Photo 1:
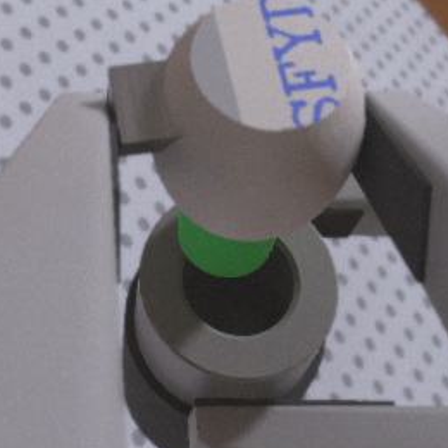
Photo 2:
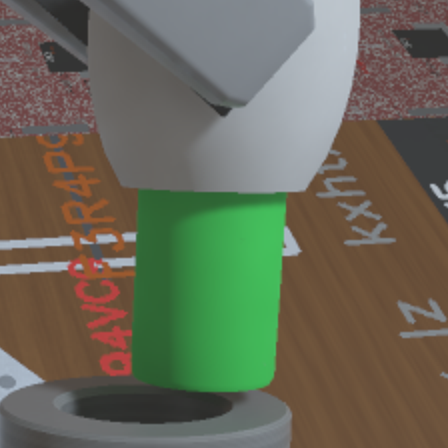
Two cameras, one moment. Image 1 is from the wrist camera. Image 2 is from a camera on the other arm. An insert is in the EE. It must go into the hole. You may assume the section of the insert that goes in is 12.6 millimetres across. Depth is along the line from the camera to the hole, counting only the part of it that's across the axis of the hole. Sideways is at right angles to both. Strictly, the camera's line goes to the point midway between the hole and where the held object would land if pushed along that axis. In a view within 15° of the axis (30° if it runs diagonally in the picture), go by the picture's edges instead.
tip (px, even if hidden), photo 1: (224, 232)
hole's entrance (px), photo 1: (238, 278)
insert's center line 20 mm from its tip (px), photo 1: (243, 163)
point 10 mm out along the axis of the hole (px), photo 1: (247, 250)
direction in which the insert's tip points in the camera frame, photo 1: [0.01, 0.58, 0.81]
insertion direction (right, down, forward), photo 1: [0.02, 0.56, 0.83]
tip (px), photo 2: (201, 377)
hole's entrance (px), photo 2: (142, 402)
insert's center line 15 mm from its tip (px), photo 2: (210, 209)
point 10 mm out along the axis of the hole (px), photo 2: (144, 290)
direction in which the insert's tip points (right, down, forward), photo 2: [-0.02, 0.98, 0.20]
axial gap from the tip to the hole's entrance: 1.9 mm
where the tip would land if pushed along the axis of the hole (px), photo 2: (200, 398)
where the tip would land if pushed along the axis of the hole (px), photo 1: (223, 237)

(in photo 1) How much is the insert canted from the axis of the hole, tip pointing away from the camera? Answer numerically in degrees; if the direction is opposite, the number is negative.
-1.5

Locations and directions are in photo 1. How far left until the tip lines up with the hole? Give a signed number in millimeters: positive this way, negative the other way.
-3.3

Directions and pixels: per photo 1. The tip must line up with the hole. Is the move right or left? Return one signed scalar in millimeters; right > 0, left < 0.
3.3

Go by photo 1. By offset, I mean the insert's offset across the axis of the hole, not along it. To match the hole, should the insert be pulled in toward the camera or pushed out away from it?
Pulled in

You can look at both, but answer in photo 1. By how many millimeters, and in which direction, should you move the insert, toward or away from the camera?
4.6 mm toward the camera

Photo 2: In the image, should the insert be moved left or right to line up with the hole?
Left

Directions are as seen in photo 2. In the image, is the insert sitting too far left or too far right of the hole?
Right
